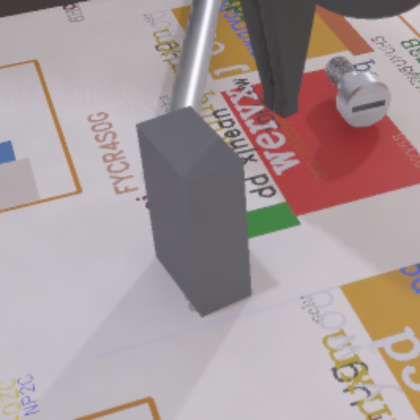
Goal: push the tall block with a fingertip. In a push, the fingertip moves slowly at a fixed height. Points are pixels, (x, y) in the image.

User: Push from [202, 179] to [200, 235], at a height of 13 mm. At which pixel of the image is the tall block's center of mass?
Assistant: [195, 212]

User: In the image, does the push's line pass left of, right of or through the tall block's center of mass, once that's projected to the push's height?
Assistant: Through it

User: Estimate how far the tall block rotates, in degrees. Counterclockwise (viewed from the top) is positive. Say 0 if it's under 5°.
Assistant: 0
